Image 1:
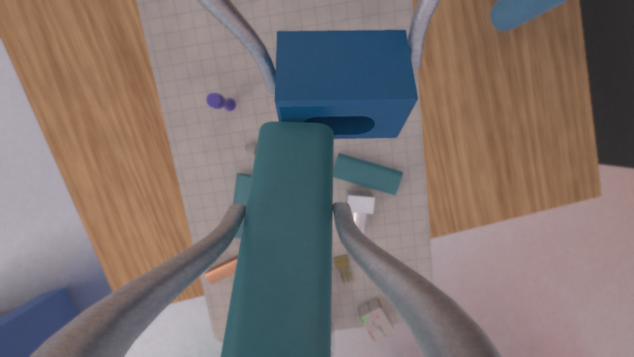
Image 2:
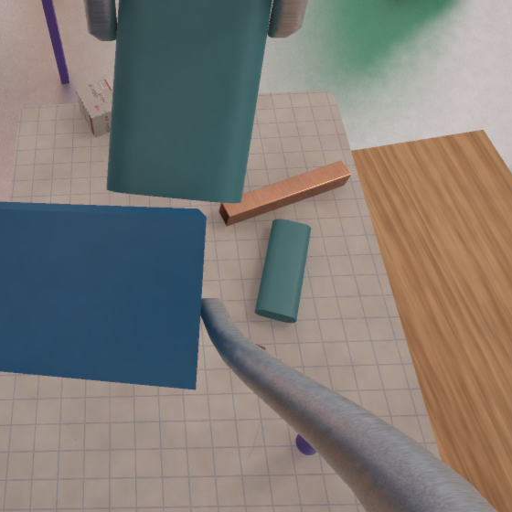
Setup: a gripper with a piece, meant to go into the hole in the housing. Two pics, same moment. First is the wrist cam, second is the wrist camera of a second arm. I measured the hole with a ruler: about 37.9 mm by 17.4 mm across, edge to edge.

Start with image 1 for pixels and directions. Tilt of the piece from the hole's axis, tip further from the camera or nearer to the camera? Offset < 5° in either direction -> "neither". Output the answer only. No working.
Further

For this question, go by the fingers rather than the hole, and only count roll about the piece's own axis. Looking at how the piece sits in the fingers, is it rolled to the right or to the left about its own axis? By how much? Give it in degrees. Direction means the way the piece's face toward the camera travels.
0°

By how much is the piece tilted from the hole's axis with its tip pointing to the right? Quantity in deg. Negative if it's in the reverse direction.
3

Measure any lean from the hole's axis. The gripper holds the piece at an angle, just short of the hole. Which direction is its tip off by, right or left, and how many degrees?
Right, 3 degrees
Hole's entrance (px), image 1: (337, 126)
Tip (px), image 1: (296, 133)
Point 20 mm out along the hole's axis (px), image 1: (339, 161)
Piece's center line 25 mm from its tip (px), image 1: (292, 176)
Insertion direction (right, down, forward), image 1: [-0.02, -0.93, 0.36]
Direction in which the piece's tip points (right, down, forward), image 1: [0.04, -0.87, 0.48]
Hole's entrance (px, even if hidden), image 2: (98, 206)
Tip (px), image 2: (172, 195)
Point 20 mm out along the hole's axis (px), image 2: (100, 134)
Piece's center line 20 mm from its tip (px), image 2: (181, 119)
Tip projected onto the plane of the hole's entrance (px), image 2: (172, 209)
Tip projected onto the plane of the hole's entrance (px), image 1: (296, 126)
